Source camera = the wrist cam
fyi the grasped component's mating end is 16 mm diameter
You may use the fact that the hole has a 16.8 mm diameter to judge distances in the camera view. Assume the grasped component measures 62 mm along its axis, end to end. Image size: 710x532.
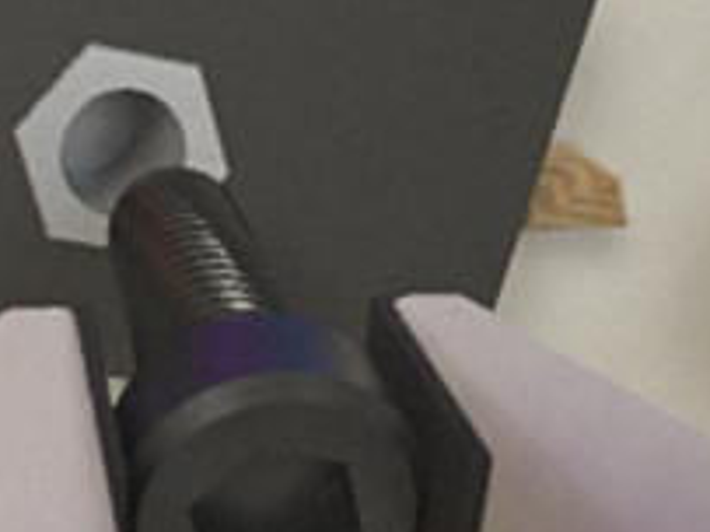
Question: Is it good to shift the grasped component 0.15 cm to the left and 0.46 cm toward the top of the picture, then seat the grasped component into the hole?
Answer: Not yet. Swing the grasped component's tail end 5° to the right and 9° toward the top of the picture, pivoting on its tip. Then make that move, and slide it straight in.
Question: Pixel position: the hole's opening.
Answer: [123, 154]
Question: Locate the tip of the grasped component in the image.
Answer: [172, 229]
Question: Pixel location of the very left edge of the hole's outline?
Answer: [59, 155]
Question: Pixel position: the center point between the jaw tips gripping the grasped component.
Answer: [227, 375]
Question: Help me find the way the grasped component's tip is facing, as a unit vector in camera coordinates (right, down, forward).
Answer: [-0.04, -0.50, 0.87]
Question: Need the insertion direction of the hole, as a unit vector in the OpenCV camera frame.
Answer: [-0.12, -0.36, 0.93]
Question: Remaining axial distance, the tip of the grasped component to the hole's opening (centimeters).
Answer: Hard to tell when looking along the axis: roughly 0.80 to 2.70 cm. A side view would help.
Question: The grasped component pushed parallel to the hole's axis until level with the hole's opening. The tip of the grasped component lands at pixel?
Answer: [133, 189]
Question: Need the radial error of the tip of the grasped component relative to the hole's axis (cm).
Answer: 0.49
